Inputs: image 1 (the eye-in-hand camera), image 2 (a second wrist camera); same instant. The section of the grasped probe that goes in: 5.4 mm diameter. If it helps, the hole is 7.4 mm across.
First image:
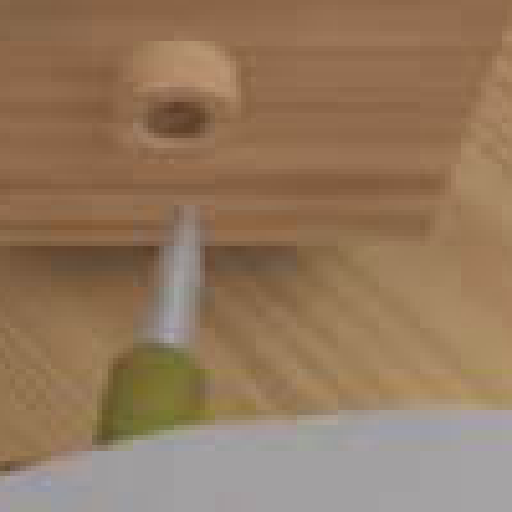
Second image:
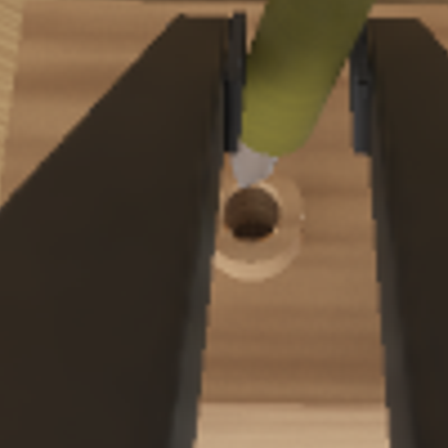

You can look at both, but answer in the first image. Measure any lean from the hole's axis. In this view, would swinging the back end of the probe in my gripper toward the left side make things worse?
Yes
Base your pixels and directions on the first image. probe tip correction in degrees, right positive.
-11
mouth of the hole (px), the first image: (175, 126)
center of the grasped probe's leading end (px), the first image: (189, 199)
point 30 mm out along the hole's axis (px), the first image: (185, 366)
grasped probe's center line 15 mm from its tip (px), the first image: (168, 320)
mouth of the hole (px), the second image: (251, 211)
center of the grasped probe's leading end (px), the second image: (241, 185)
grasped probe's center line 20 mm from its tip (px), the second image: (269, 119)
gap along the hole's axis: 10 mm
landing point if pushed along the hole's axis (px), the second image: (243, 214)
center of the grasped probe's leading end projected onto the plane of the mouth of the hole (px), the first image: (186, 124)
